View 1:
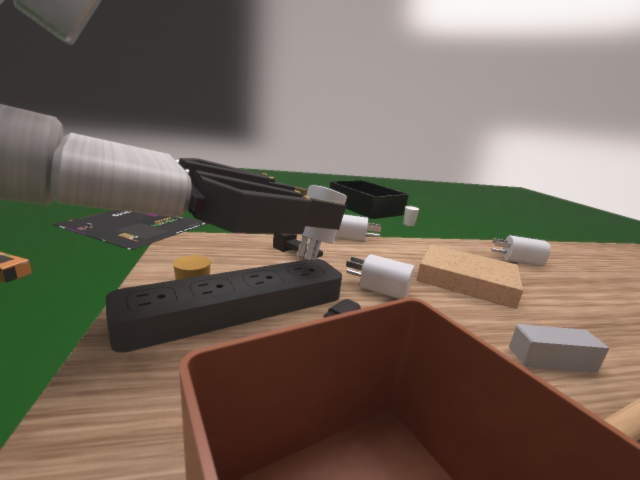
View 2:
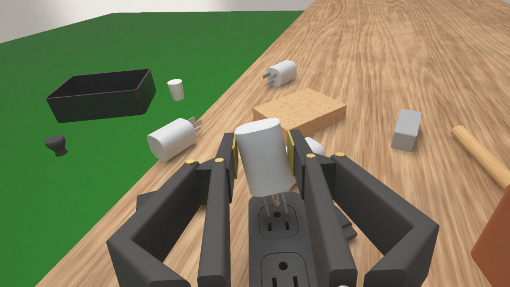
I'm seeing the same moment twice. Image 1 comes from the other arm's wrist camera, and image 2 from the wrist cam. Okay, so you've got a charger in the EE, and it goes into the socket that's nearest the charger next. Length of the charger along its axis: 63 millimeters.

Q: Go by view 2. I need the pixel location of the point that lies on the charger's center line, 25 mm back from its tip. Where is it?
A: (269, 177)

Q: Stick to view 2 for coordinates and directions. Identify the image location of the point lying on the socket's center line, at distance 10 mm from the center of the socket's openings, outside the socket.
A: (277, 211)

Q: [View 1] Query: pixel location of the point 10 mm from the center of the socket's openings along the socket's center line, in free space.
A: (306, 260)

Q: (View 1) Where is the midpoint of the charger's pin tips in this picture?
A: (307, 259)

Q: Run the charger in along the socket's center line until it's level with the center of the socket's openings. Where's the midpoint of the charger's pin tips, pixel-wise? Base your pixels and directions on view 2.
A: (277, 219)

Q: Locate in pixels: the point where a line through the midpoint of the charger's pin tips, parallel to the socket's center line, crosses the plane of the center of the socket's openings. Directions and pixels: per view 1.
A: (306, 270)

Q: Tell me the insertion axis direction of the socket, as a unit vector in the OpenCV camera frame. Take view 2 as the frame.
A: [0.07, 0.83, 0.55]

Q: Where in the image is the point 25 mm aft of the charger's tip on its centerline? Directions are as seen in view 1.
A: (315, 232)

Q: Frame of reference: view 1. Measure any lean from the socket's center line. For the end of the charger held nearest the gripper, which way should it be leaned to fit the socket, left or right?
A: left

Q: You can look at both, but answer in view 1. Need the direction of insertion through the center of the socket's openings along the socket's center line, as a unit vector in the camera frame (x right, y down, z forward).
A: [-0.10, 0.93, 0.35]

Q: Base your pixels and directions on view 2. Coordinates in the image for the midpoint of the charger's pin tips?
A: (277, 208)

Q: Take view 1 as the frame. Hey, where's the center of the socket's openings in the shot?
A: (305, 270)

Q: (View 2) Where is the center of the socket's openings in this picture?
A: (277, 220)

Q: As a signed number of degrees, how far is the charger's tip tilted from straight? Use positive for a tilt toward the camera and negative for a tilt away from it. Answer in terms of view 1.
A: +19°

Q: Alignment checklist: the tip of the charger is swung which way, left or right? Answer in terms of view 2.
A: right

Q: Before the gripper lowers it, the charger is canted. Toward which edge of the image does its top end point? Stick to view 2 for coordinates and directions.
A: Left
